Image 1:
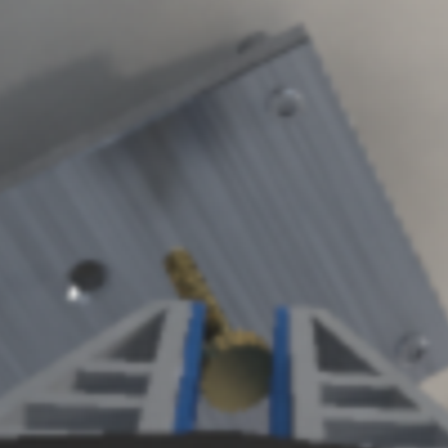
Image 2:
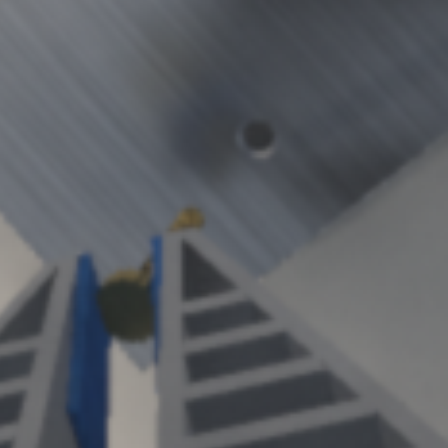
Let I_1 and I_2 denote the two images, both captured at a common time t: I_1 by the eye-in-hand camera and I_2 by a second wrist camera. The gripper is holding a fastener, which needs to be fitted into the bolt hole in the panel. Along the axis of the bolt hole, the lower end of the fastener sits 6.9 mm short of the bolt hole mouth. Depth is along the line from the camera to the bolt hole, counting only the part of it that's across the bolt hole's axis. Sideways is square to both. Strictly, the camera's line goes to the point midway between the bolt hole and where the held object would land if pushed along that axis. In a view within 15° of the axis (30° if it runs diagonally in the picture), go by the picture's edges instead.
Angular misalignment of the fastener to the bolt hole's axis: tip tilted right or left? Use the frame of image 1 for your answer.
Left
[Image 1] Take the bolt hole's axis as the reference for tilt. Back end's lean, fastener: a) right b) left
a
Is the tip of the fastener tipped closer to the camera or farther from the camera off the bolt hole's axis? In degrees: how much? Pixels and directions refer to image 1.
Farther, 1 deg
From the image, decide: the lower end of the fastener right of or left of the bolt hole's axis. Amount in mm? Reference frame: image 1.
Right, 9.3 mm
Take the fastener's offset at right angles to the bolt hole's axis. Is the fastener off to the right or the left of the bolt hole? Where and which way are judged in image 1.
It's off to the right.
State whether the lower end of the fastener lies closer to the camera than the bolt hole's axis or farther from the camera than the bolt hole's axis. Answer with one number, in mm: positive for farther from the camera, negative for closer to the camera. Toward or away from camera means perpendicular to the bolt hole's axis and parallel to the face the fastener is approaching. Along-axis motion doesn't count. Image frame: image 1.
-4.2
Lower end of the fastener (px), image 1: [177, 260]
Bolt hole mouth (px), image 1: [88, 281]
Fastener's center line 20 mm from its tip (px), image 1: [232, 364]
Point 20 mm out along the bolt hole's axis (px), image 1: [106, 392]
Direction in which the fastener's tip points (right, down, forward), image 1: [-0.36, -0.37, 0.86]
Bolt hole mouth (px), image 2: [257, 137]
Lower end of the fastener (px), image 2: [192, 218]
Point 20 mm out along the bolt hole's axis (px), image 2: [228, 197]
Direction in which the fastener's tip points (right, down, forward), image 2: [0.33, -0.25, 0.91]
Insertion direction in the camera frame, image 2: [0.24, -0.20, 0.95]
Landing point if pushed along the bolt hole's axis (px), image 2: [203, 197]
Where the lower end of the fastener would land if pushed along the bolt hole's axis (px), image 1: [168, 227]
